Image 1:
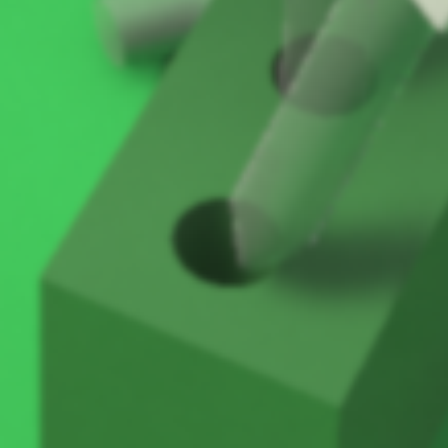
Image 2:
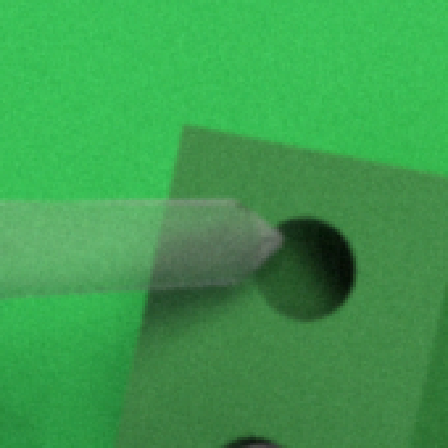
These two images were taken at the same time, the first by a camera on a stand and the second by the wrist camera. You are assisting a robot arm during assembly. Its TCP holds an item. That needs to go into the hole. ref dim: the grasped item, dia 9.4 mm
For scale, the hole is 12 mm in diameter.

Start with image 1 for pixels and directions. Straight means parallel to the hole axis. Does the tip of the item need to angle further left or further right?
Further right
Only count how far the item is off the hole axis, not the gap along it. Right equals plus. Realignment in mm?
-2 mm
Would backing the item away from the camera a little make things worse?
No
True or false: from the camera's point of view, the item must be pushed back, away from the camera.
True
